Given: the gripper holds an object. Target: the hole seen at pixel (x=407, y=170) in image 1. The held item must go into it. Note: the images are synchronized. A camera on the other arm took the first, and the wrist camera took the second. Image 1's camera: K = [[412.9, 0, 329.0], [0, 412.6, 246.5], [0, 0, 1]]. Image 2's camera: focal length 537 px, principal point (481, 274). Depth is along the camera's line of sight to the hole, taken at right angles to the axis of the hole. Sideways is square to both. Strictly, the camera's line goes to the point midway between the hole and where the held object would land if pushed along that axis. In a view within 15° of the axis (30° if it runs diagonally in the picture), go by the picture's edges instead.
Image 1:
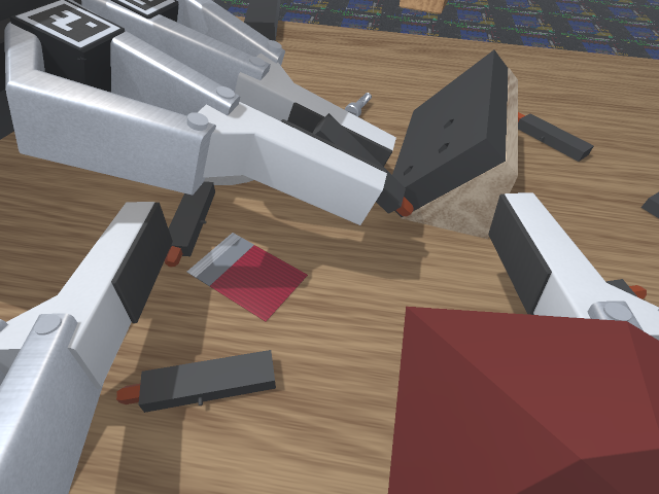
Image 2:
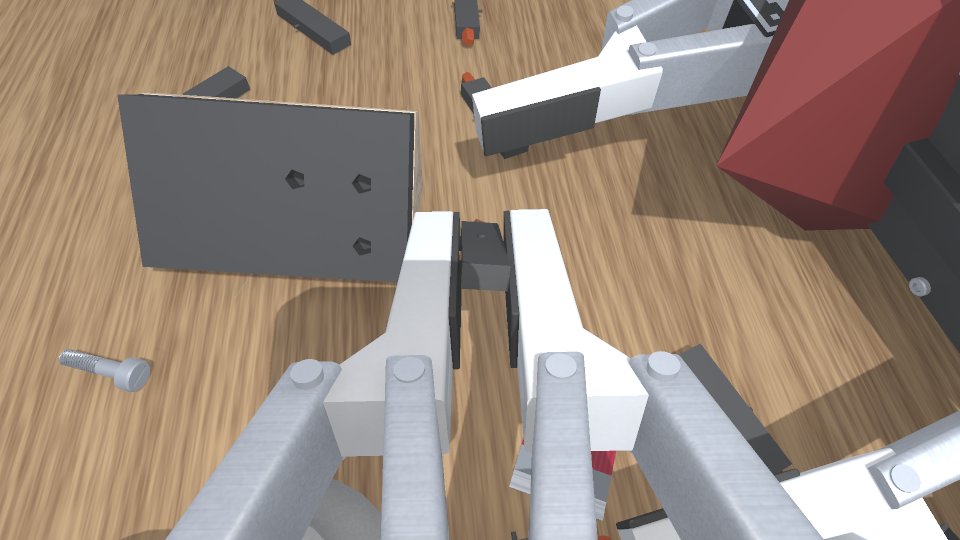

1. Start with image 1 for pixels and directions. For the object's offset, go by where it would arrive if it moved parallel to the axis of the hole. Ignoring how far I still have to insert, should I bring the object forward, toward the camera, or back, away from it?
I should bring it back.
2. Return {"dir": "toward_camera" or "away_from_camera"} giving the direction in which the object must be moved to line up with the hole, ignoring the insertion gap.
{"dir": "away_from_camera"}
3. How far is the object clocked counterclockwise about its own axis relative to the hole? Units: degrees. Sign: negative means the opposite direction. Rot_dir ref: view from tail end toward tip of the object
-1
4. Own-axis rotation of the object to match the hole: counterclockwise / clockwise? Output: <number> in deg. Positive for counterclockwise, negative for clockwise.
1
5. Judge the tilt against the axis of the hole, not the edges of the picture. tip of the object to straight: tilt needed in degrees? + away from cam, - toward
-2°
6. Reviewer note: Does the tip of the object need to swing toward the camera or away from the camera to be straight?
The tip needs to swing 2° toward the camera.
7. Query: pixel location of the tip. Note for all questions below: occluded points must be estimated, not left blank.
(409, 212)
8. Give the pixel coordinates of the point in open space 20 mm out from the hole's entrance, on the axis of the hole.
(371, 132)
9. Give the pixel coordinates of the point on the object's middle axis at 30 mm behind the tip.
(341, 147)
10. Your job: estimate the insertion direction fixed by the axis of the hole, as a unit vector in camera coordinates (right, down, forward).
[0.71, 0.61, 0.34]
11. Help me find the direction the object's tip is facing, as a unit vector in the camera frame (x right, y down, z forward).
[0.72, 0.59, 0.36]
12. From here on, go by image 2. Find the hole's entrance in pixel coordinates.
(362, 246)
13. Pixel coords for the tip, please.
(478, 226)
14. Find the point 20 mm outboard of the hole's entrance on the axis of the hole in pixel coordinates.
(343, 271)
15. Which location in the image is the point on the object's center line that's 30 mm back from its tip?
(483, 262)
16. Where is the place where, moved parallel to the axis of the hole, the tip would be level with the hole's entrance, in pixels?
(478, 226)
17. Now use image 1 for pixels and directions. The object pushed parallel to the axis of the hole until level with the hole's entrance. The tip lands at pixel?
(409, 213)
